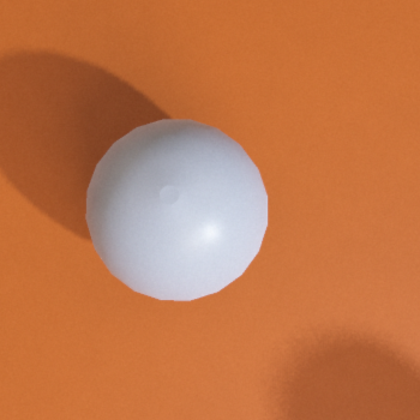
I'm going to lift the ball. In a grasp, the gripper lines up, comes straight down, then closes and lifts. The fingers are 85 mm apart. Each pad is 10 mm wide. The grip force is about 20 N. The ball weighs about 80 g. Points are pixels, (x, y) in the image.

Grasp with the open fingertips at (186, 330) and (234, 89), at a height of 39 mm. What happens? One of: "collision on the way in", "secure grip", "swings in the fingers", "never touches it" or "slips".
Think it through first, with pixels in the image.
Way in: clear.
The fingers overlap it by 24 mm from their tips.
Width at the pads: 59 mm
Once gripped, the pads press on it about 15° from head-on.
Weight: about 80 g
Center of mass: (178, 210), 12 mm horizontally from the middle of where it's gripped
The pads can hold that.
Answer: secure grip
